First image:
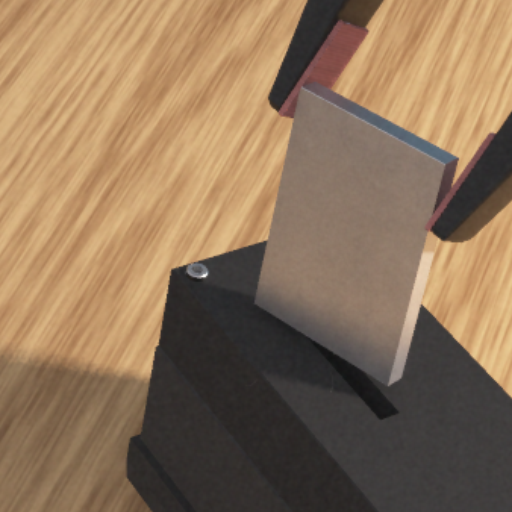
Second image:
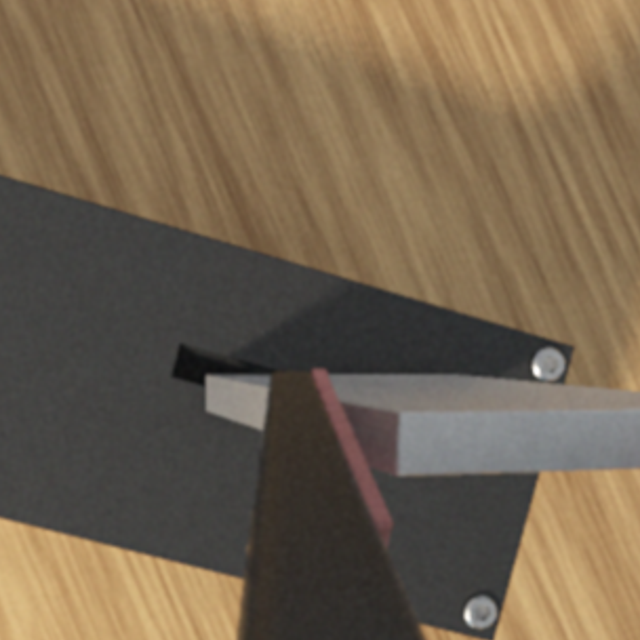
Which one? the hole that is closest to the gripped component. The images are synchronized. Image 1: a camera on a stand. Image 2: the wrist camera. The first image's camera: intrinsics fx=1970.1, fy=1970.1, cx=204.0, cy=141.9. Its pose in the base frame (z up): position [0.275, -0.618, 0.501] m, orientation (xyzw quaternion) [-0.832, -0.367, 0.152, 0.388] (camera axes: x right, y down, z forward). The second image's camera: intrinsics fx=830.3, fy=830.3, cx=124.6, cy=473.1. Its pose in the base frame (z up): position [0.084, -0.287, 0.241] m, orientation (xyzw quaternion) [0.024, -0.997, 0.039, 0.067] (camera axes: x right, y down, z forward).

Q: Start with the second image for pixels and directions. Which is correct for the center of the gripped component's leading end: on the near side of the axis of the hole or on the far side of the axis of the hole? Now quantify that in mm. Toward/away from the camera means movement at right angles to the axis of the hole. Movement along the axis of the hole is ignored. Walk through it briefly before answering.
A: The second image: leading end at (330, 392), hole at (297, 394)
The first image: leading end at (326, 340), hole at (339, 359)
Let g be the gap along the axis, d the offset away from the second image's camera, and s the offset downward in the second image
s ≈ 0.6 mm
In the second image it looks 6.3 mm out along the axis: 0.31 g + 0.95 d - 0.01 s = 6.3
In the first image it looks 4.2 mm out along the axis: 0.74 g + 0.25 d + 0.62 s = 4.2
Solving: g = 3.3 mm, d = 5.6 mm
Final answer: Far side, 5.6 mm
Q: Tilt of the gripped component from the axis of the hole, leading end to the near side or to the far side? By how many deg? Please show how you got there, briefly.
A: If it were straight, the gripped component would be seen about 20° from end-on
It's seen about 24° from end-on
Its rear end leans 24 - 20 = 4° to the far side, so its leading end points to the near side
Final answer: Near side, 4°
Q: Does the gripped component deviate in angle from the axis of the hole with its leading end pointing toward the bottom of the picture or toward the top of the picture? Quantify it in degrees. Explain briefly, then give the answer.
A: Leading end at (330, 392)
50 mm back along its center line: (488, 419)
If it were straight, that would be at (464, 372)
The difference has a component of 50.0 px toward the bottom of the picture
At about 7.61 px/mm, that's 50.0 / 7.61 = 6.6 mm
Its rear end leans asin(6.6 / 50) = 8° that way, so its leading end points toward the top of the picture
Final answer: Up, 8°
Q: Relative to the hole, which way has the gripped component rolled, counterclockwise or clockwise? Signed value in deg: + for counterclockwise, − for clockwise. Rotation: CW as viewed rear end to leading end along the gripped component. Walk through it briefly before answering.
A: Across its leading end, its midline runs from (330, 408) to (331, 374)
Matched to the hole, that would run from (325, 408) to (336, 375)
So it's rolled about 16° counterclockwise
Final answer: 16
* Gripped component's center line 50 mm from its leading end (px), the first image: (361, 191)
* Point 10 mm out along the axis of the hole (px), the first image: (345, 333)
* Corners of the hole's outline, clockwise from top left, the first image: (281, 308), (300, 302), (399, 412), (380, 420)
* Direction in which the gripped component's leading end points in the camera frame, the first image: [-0.16, 0.86, 0.48]
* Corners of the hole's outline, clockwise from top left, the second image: (179, 342), (419, 410), (410, 444), (170, 377)
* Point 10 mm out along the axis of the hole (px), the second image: (314, 391)
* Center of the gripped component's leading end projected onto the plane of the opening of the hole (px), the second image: (324, 392)
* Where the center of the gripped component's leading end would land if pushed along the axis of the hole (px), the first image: (324, 349)
